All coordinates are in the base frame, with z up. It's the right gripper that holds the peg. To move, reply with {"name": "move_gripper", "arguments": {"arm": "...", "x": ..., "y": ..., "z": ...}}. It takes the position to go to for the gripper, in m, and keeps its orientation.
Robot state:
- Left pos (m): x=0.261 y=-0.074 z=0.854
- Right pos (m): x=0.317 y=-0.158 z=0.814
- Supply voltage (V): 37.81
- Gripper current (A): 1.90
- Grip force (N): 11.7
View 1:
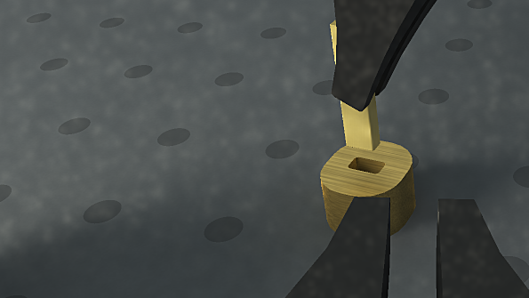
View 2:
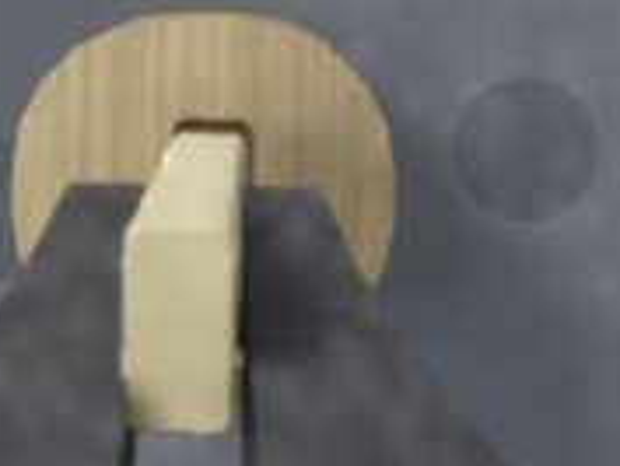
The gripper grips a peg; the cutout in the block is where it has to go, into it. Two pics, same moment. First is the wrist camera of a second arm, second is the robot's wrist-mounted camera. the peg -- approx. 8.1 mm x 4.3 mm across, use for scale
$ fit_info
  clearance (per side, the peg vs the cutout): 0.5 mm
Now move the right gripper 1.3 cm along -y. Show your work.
Now at x=0.317 y=-0.158 z=0.814
Move by x=0.000 y=-0.013 z=0.000
x: 0.317 + 0.000 = 0.317
y: -0.158 - 0.013 = -0.171
z: 0.814 + 0.000 = 0.814
Final answer: {"name": "move_gripper", "arguments": {"arm": "right", "x": 0.317, "y": -0.171, "z": 0.814}}
